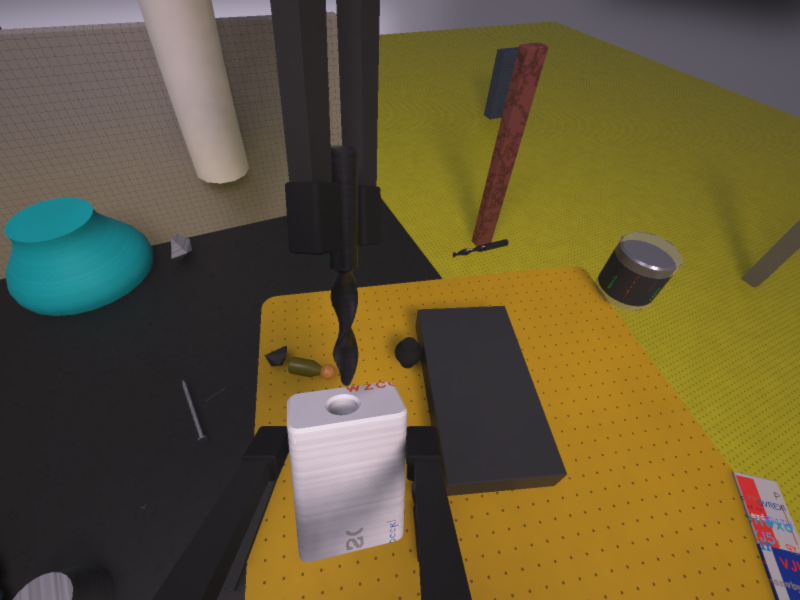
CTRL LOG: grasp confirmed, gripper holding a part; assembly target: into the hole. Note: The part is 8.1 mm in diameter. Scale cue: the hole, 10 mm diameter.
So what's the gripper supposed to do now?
Tilt the part's tail end 8° to the far side, pivoting on its leading end. Shift the part 1.2 mm left and 0.7 mm to the far side. Then push it straight in.
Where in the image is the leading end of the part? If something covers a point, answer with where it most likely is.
(346, 378)
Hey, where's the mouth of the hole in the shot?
(343, 404)
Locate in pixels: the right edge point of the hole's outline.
(358, 403)
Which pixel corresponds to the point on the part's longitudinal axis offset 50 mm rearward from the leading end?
(342, 229)
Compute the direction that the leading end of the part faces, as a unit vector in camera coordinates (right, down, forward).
[-0.04, 0.89, 0.45]
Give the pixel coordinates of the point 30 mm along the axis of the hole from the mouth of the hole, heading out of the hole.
(340, 322)
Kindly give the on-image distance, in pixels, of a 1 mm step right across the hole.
3.0
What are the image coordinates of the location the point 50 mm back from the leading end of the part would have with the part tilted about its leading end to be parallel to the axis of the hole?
(341, 224)
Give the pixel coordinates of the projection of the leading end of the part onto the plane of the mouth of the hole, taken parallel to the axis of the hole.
(346, 405)
